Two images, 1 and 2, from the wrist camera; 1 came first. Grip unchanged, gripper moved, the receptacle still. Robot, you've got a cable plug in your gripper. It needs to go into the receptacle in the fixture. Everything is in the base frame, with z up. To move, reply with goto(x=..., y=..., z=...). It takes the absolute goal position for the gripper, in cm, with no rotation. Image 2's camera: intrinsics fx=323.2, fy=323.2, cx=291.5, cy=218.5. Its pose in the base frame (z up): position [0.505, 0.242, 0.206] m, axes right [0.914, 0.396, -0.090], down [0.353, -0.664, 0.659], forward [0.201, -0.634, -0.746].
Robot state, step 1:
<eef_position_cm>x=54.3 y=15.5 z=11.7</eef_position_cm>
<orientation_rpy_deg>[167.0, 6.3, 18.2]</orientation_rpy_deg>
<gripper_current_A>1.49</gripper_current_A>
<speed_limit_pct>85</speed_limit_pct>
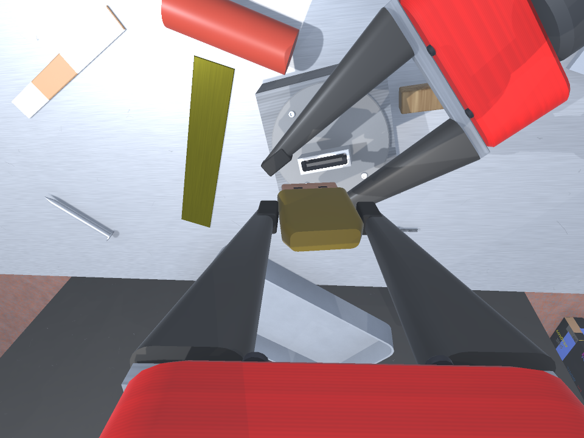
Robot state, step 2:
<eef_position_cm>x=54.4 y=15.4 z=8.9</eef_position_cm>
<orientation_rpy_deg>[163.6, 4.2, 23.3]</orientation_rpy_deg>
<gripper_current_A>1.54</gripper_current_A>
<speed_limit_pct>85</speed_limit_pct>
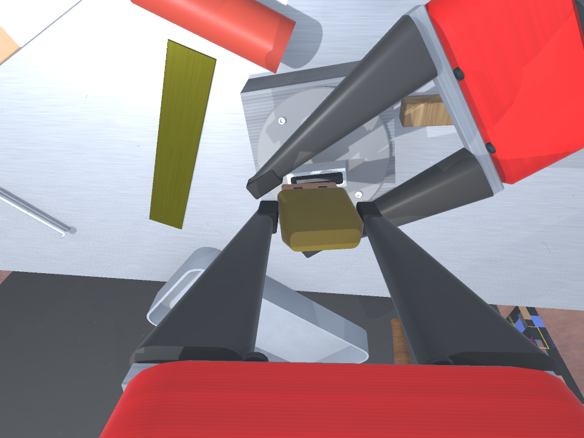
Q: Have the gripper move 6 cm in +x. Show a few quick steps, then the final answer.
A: Now at x=54.4 y=15.4 z=8.9
Move by x=6.0 y=0.0 z=0.0
x: 54.4 + 6.0 = 60.4
y: 15.4 + 0.0 = 15.4
z: 8.9 + 0.0 = 8.9
=> goto(x=60.4, y=15.4, z=8.9)
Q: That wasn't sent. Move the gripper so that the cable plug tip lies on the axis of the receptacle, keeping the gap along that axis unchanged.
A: goto(x=54.7, y=15.6, z=8.9)
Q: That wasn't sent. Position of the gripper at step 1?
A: x=54.3 y=15.5 z=11.7
